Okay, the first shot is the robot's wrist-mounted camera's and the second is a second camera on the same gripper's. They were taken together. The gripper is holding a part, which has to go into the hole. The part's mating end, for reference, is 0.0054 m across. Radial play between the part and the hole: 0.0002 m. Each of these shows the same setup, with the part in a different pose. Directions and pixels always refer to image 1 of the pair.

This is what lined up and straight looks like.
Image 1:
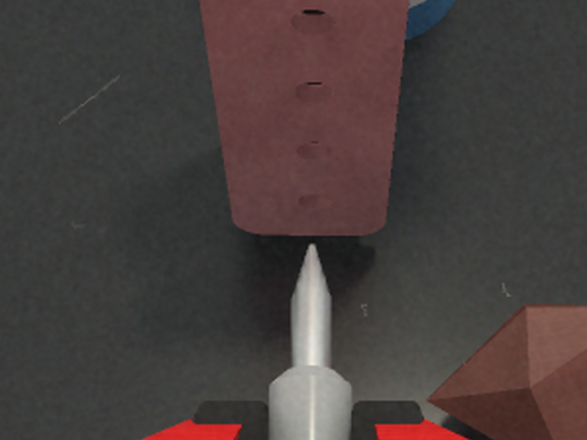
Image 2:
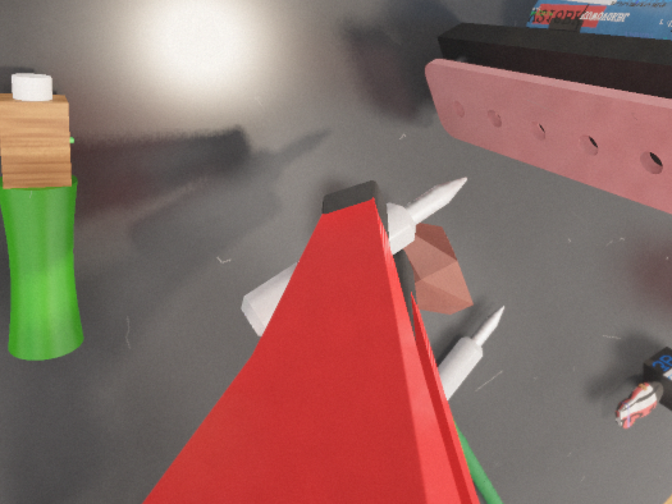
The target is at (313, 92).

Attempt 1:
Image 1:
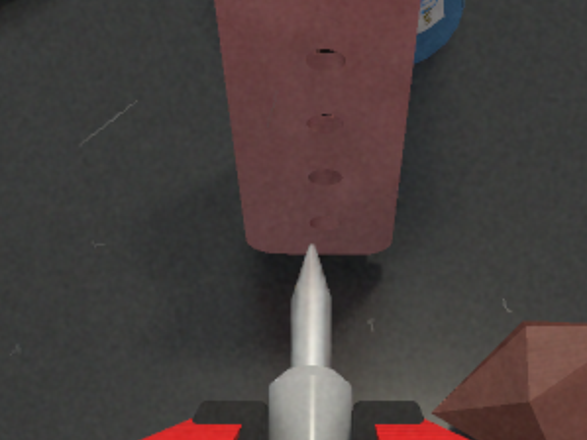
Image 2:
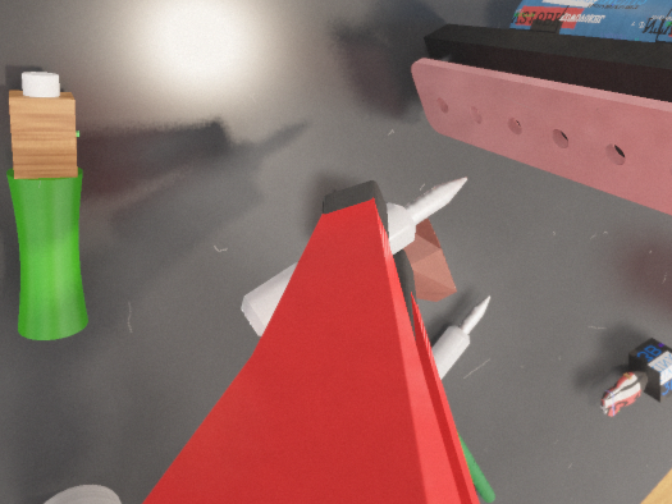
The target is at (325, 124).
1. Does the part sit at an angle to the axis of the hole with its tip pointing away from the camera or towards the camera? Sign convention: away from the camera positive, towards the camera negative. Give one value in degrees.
0

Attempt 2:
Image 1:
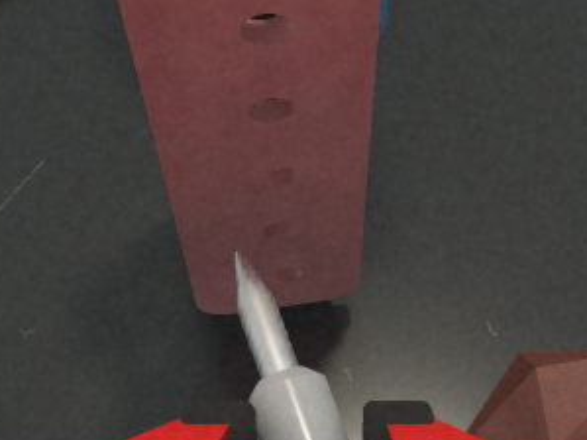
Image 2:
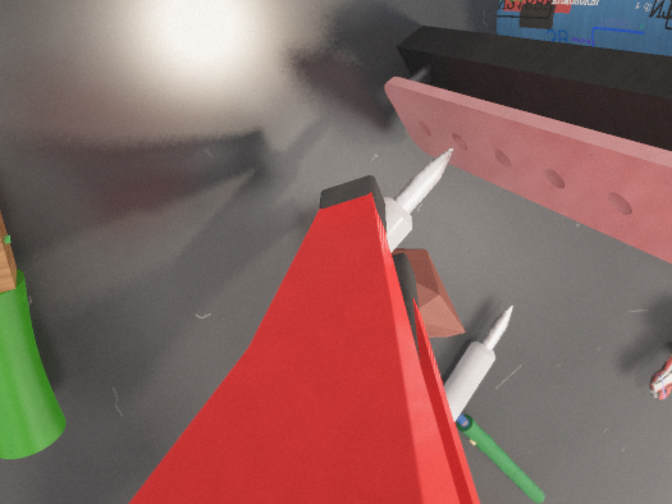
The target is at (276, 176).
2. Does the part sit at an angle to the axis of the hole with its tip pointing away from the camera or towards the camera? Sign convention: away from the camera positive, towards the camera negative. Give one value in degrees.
-2

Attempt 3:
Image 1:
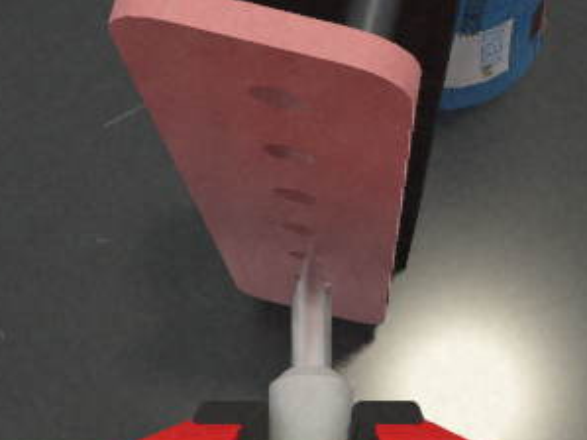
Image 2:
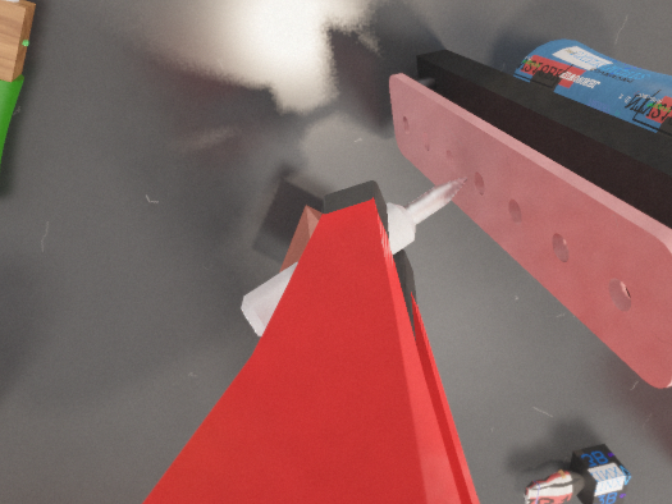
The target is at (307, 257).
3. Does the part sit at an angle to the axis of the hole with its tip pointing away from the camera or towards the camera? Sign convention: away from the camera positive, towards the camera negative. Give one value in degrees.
14

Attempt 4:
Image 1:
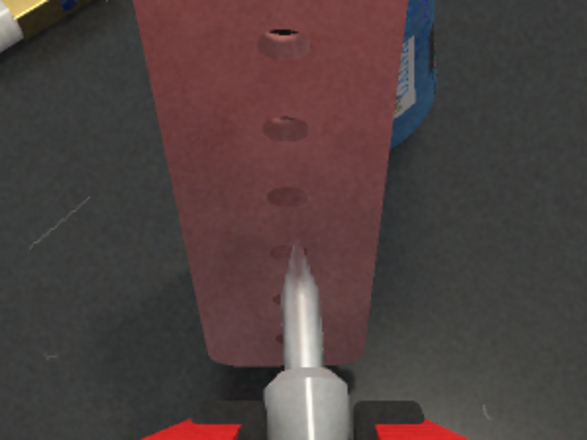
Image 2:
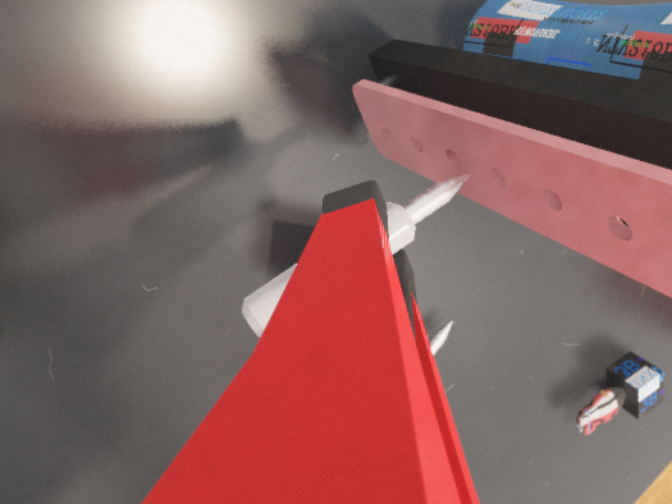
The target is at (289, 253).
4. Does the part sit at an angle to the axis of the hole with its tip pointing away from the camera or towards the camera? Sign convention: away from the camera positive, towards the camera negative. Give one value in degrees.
-4
